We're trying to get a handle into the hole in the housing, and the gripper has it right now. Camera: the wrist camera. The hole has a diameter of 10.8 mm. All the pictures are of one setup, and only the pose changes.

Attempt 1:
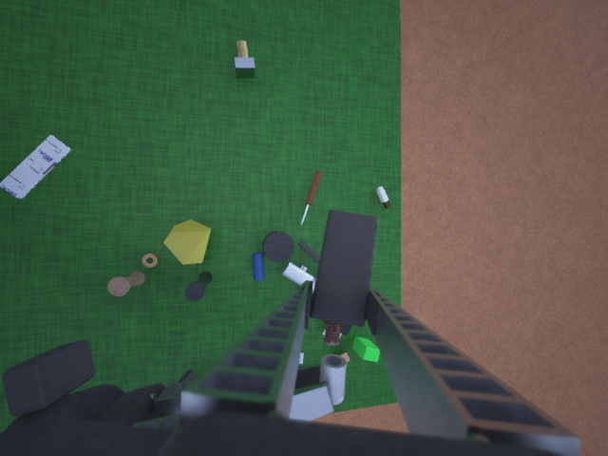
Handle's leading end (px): [331, 341]
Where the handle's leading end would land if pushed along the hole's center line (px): [330, 357]

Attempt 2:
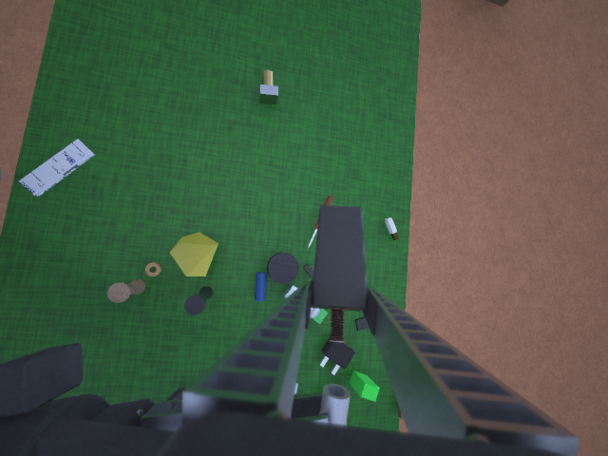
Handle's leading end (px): [336, 341]
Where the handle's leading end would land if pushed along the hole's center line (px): [329, 389]

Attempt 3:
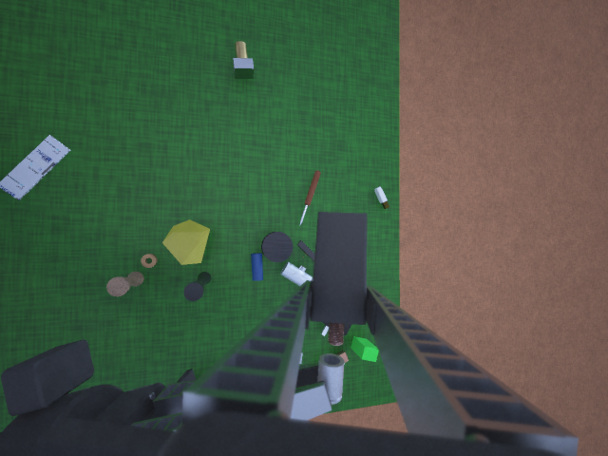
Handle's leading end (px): [335, 342]
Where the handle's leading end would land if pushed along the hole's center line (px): [334, 358]

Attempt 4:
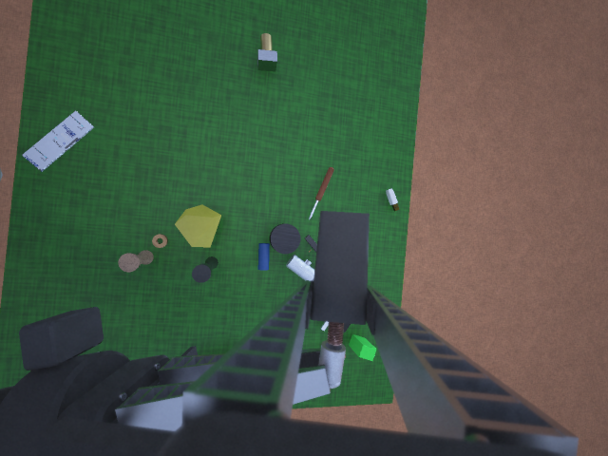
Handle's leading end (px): [334, 342]
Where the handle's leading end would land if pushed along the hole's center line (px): [333, 348]

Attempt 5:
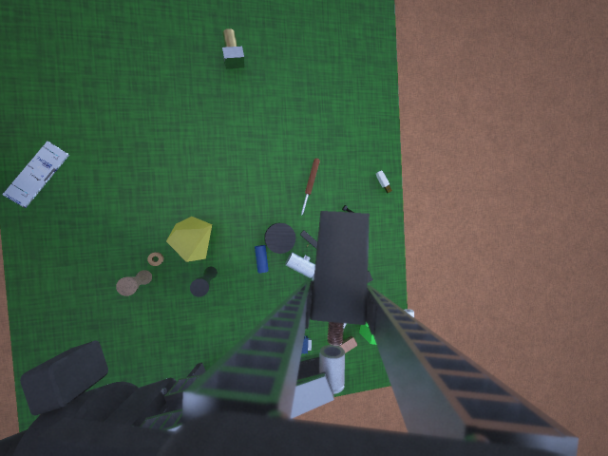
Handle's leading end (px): [334, 342]
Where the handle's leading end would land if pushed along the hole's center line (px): [334, 351]

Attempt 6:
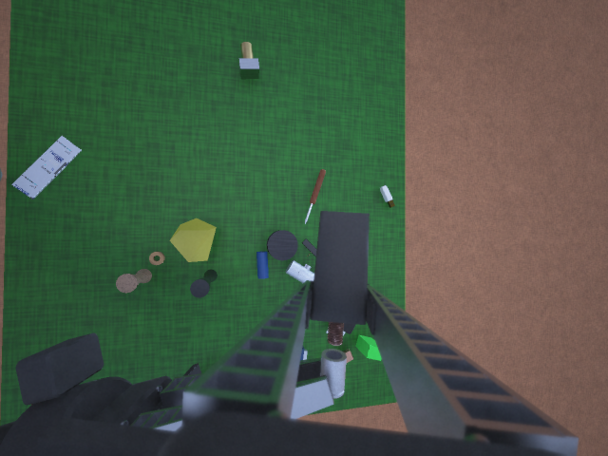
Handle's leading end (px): [334, 342]
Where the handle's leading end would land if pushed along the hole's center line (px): [334, 355]

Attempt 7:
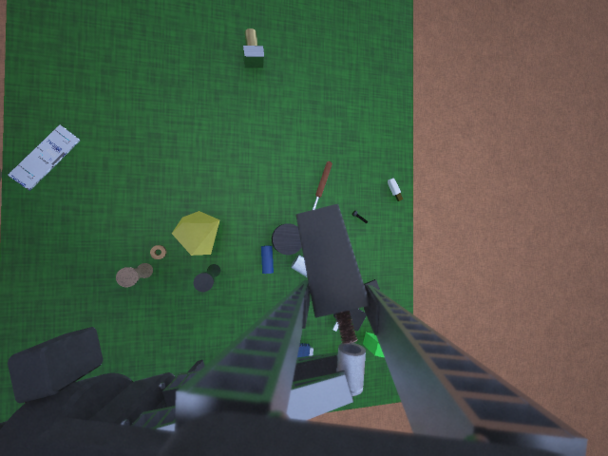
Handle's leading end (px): [349, 341]
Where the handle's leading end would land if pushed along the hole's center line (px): [349, 345]

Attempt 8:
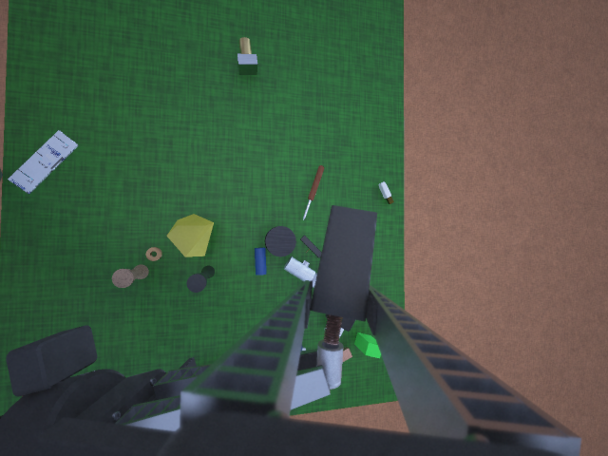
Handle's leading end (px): [330, 342]
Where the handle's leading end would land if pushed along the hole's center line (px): [330, 346]
